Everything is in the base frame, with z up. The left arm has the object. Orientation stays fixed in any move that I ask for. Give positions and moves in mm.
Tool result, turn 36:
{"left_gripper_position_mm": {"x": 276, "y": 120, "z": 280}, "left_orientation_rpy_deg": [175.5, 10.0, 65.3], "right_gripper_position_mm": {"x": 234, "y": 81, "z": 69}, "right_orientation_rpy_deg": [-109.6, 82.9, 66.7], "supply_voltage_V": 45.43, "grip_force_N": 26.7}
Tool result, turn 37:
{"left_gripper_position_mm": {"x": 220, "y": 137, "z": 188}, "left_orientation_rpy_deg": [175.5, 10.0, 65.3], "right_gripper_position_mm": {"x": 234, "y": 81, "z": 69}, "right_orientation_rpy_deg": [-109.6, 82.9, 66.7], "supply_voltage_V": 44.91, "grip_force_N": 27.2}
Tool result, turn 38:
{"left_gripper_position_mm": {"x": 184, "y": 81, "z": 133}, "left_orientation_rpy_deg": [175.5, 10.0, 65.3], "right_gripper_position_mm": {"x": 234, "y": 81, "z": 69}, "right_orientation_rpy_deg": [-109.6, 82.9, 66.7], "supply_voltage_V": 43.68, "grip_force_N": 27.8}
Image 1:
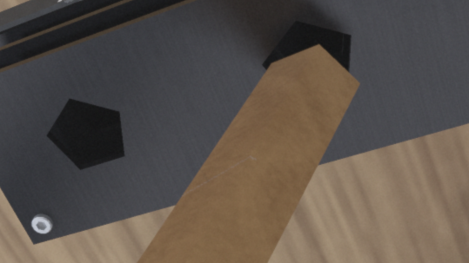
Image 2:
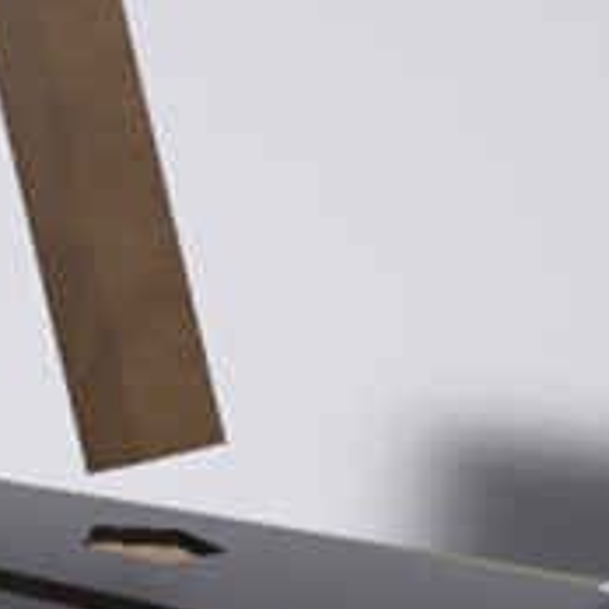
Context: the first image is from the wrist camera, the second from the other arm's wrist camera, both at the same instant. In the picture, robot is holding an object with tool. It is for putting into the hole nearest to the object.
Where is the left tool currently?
{"x": 184, "y": 81, "z": 133}
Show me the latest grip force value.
27.8 N
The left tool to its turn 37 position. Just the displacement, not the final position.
{"x": 36, "y": 56, "z": 55}
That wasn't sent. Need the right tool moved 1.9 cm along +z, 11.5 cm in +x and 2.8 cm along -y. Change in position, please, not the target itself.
{"x": 115, "y": -28, "z": 19}
